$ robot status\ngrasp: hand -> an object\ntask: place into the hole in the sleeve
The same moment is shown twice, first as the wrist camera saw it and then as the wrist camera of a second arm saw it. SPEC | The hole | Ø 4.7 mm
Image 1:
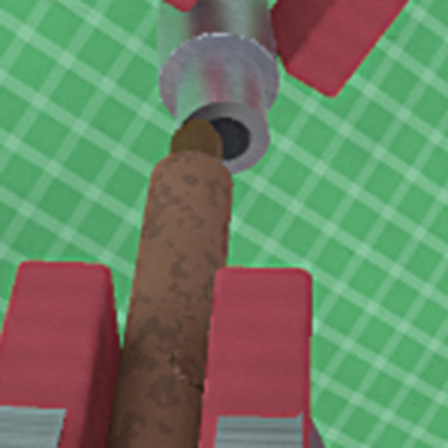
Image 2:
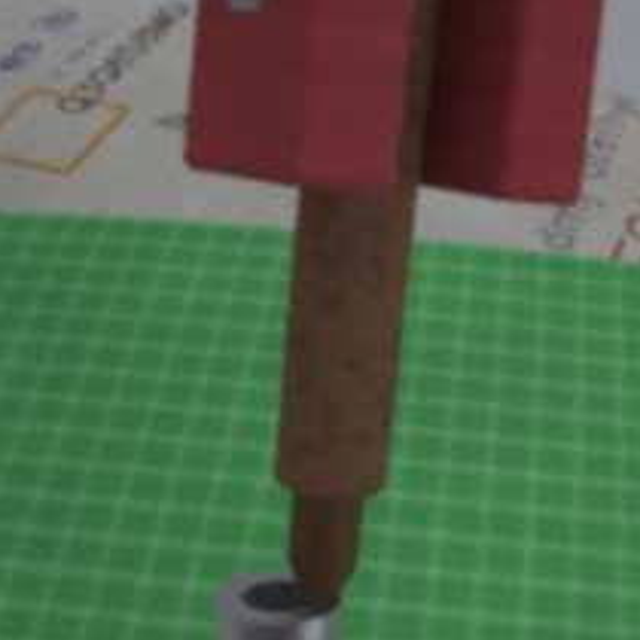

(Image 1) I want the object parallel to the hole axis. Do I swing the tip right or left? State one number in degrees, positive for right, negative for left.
-6
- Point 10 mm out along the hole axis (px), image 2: (276,440)
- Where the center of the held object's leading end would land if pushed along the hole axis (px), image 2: (319,596)
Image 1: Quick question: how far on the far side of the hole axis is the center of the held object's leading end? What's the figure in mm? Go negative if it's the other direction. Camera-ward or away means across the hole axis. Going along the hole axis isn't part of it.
-1
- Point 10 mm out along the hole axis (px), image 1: (229,217)
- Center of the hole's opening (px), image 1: (223,139)
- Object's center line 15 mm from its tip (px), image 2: (342,349)
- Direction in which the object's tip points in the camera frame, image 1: [0.05, -0.56, 0.82]
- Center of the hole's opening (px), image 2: (279,595)
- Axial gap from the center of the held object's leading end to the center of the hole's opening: 0 mm
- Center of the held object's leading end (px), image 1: (198,129)
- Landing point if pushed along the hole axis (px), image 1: (198,127)
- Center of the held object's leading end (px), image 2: (319,591)
